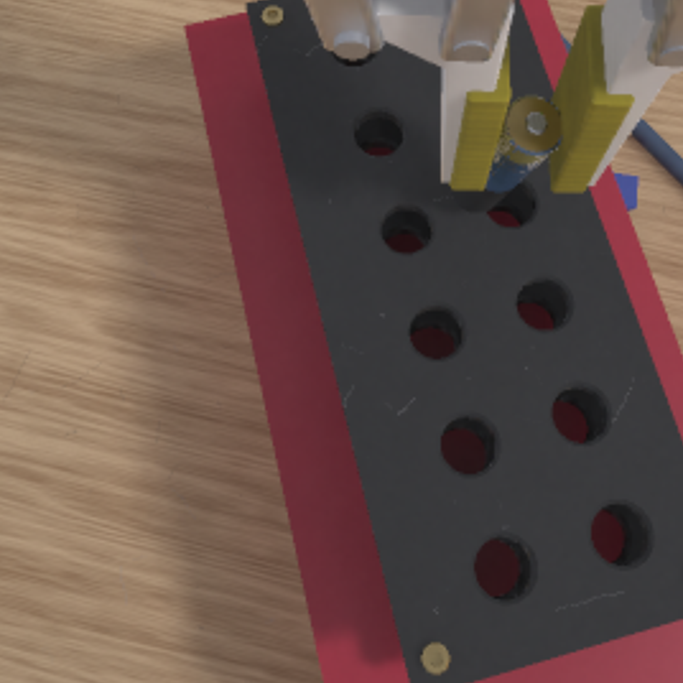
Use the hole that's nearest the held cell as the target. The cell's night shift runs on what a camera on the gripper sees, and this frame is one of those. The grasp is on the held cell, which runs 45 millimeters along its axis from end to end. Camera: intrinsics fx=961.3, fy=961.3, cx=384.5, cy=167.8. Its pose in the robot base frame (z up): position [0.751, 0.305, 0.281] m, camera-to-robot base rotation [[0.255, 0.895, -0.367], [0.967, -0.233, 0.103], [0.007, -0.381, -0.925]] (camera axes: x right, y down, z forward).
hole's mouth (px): (509, 201)
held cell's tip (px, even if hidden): (475, 189)
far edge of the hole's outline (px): (516, 179)
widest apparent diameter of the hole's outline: 52 px
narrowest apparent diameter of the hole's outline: 47 px
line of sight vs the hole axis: 21.8°
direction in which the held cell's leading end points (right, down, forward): [-0.14, 0.26, 0.95]
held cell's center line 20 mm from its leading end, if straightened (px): (485, 151)
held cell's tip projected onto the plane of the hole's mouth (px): (472, 198)
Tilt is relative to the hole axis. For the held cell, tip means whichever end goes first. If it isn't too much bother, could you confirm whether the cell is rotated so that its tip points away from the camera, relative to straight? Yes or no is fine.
Yes
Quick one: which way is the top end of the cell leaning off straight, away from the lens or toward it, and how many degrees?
Toward the lens, 4.2°
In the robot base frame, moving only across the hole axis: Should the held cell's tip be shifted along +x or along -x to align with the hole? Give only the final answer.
+x
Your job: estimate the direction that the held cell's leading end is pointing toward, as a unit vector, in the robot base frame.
[-0.15, -0.09, -0.98]
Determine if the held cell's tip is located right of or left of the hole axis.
left
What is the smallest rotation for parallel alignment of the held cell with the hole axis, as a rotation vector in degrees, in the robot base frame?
[5, -9, 0]
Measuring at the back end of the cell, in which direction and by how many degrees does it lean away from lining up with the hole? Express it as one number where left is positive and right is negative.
-9.2°
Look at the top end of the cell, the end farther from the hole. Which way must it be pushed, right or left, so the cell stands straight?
Left
